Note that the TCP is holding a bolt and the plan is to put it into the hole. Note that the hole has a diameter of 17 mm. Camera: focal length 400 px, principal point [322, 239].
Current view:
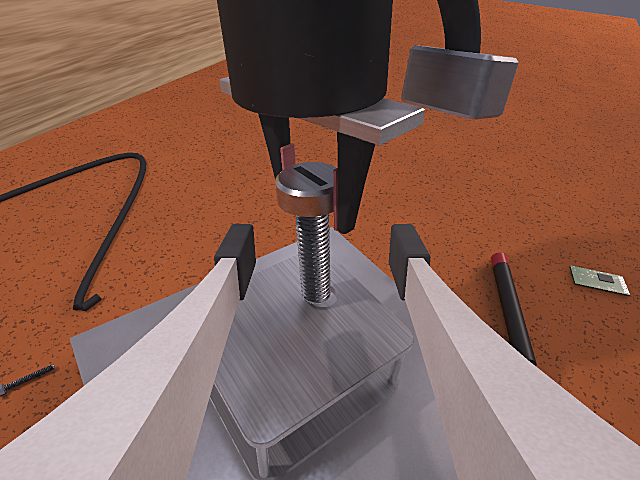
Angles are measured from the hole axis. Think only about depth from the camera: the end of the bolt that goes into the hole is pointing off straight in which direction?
Toward the camera

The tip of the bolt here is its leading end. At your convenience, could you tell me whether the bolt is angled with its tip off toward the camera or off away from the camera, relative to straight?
Toward

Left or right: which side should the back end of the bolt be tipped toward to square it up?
Right

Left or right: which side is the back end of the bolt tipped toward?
Left

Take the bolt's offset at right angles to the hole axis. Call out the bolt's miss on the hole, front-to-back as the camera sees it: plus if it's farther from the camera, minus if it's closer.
-4 mm

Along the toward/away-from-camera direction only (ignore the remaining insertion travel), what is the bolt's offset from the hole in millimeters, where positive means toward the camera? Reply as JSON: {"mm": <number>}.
{"mm": 4}

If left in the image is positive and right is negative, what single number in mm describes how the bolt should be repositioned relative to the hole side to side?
-3 mm
